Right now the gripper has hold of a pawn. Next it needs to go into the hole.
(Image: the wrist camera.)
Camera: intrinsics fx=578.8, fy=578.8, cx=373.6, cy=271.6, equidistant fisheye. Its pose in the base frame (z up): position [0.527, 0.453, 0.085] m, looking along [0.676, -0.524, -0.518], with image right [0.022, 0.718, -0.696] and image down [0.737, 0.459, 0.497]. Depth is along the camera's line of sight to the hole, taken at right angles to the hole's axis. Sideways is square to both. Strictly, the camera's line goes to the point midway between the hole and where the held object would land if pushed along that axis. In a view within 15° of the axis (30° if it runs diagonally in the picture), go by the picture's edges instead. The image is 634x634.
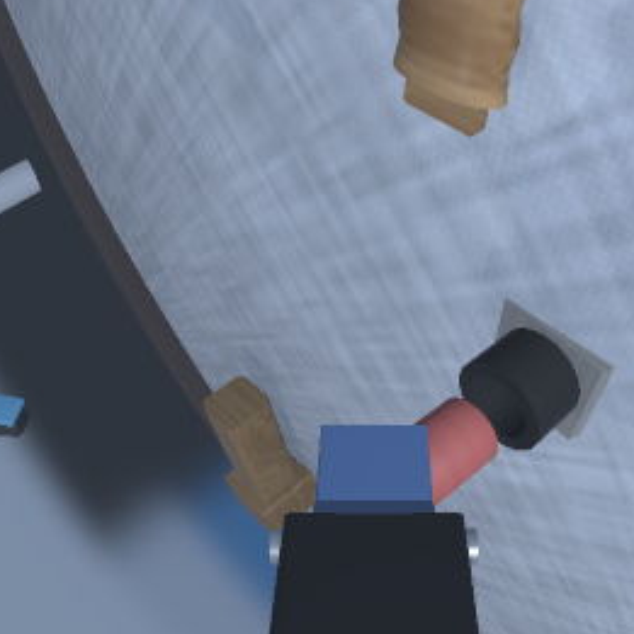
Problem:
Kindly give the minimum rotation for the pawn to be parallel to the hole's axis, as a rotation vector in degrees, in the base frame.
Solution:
[0, 1, 0]

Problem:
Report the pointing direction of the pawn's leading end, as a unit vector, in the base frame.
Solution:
[0.03, 0.11, -0.99]

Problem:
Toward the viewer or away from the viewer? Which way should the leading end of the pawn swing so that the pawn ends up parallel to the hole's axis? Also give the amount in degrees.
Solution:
1° toward

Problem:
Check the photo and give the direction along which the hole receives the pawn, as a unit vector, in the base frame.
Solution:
[0.00, 0.11, -0.99]

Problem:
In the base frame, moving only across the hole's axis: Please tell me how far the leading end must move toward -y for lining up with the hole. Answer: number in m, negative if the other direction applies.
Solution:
0.000

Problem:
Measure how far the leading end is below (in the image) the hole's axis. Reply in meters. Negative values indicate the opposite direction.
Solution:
0.000
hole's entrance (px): (497, 407)
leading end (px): (472, 427)
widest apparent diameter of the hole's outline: 75 px
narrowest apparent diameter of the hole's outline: 38 px
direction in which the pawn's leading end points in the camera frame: [0.77, -0.42, 0.48]
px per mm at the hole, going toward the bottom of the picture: 5.1
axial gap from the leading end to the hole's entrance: 0.007 m
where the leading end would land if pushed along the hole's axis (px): (496, 407)
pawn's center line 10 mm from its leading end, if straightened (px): (433, 458)
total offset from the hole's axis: 0.000 m
